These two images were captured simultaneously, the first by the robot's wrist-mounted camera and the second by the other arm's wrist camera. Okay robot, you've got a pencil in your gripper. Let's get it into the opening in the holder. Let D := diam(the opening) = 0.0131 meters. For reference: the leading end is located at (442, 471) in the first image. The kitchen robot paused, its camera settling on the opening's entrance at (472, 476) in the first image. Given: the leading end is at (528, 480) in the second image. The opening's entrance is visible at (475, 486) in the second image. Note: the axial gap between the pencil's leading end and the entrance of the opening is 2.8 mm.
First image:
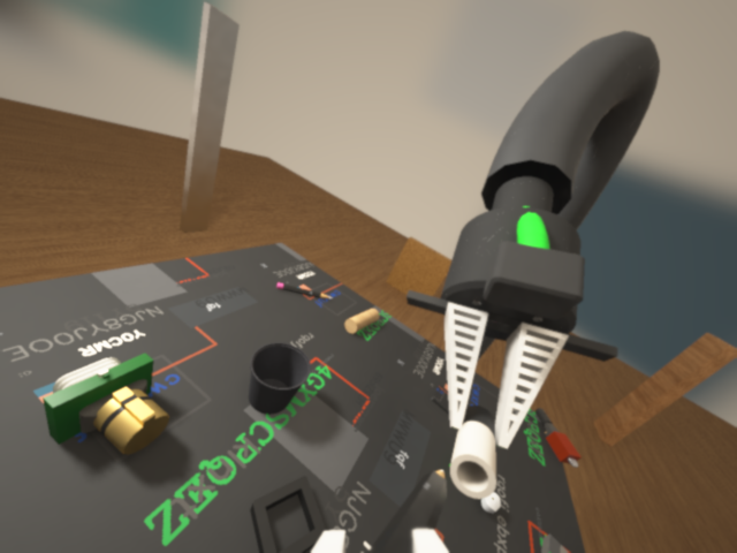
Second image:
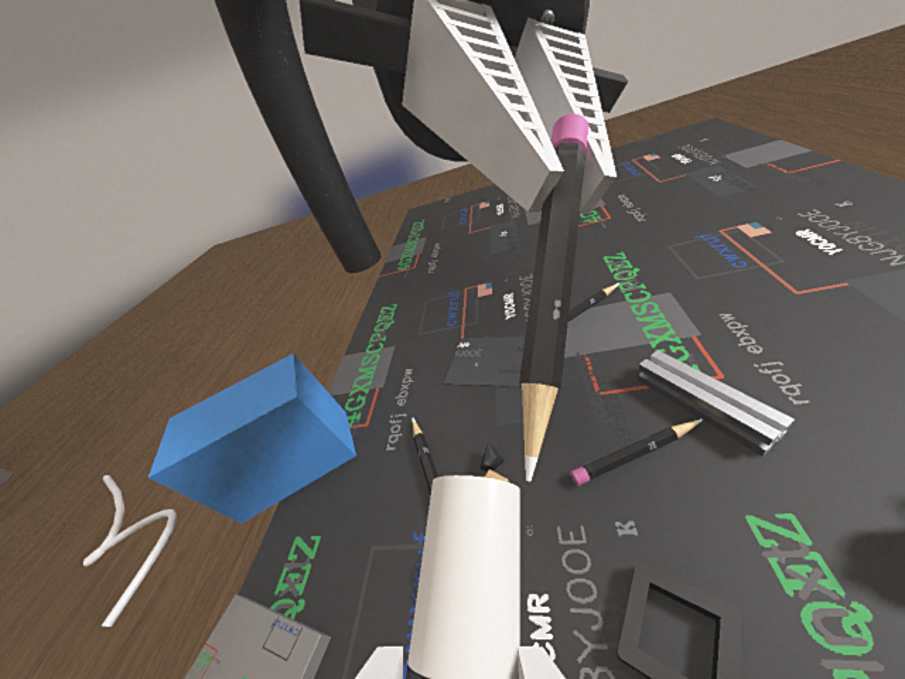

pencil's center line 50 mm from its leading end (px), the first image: (418, 516)
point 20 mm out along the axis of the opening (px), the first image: (468, 513)
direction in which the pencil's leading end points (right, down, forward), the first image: [0.35, 0.36, 0.86]
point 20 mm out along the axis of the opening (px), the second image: (481, 401)
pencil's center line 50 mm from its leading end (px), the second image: (552, 277)
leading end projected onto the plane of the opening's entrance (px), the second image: (528, 494)
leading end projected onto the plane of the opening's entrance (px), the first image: (443, 467)

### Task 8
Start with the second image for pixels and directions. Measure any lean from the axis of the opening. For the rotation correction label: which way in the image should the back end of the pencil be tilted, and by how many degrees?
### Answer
Left, 6°

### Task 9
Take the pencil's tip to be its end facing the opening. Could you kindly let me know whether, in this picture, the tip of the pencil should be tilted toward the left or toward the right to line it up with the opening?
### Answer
The tip should be tilted toward the right.

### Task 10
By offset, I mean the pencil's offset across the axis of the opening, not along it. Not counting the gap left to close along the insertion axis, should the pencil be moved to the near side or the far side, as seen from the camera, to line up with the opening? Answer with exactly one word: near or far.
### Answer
near

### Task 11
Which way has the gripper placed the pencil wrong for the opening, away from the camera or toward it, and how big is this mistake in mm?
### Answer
Away from the camera, 4.0 mm.

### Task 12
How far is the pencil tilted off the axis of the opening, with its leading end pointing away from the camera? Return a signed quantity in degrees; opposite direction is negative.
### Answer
21

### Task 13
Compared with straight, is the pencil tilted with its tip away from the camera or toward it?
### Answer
It's tilted with its tip away from the camera.

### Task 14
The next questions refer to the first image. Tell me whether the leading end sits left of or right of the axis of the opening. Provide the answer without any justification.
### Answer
left
